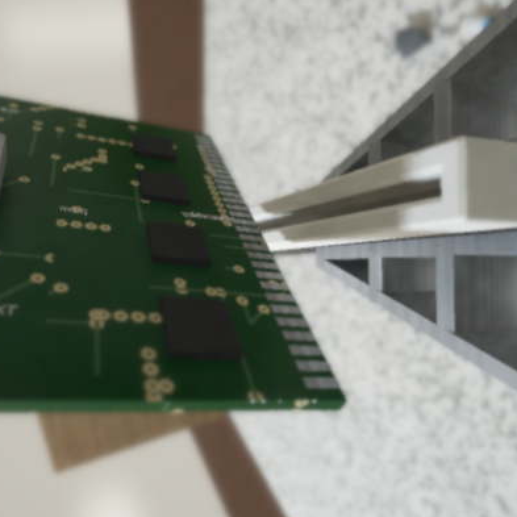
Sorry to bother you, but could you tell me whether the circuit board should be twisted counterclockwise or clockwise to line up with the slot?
Counterclockwise

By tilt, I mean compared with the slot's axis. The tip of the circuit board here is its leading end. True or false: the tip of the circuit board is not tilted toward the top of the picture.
True
